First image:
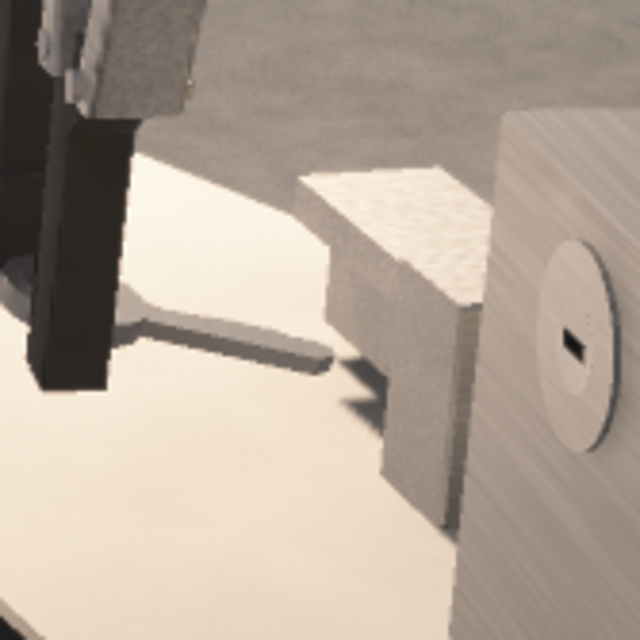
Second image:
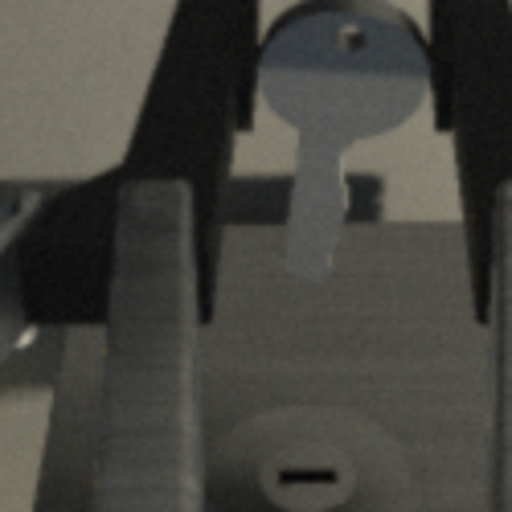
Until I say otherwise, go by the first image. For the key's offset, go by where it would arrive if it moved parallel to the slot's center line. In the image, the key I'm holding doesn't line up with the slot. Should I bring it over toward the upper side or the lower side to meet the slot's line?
upper
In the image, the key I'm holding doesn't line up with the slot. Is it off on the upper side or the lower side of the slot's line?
lower
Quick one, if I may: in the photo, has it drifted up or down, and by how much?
Down, 0.9 mm
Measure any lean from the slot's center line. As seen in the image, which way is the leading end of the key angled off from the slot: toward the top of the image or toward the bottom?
bottom
